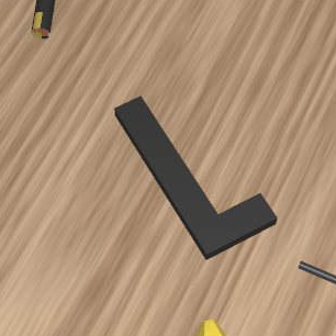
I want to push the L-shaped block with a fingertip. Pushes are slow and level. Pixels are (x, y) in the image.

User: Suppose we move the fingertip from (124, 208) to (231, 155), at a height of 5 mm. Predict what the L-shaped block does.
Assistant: It slides, and turns clockwise by about 40° (seen from above).
